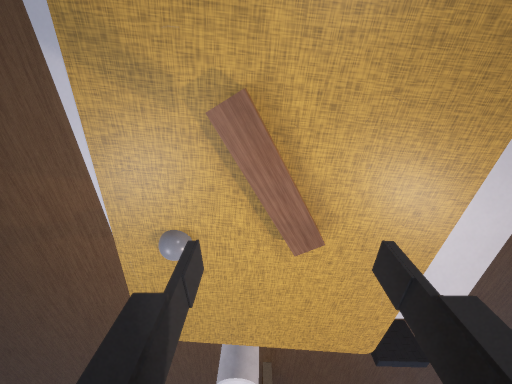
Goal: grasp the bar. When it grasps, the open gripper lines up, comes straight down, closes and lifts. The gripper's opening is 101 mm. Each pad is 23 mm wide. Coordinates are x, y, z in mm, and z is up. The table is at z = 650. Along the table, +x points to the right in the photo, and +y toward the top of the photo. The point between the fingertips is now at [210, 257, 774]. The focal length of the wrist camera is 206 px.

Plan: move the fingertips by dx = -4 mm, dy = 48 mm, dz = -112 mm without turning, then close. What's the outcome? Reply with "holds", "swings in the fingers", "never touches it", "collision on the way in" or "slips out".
collision on the way in

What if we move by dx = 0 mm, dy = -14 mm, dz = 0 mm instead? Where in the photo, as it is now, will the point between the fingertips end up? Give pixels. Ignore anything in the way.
[286, 272]

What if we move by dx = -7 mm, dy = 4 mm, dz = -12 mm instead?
[274, 236]

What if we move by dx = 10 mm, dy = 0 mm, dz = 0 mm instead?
[306, 255]

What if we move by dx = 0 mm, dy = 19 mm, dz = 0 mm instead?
[290, 228]

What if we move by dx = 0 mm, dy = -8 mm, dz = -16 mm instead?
[284, 246]

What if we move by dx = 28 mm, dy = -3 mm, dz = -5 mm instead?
[333, 252]

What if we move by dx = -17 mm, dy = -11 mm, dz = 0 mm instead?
[258, 268]
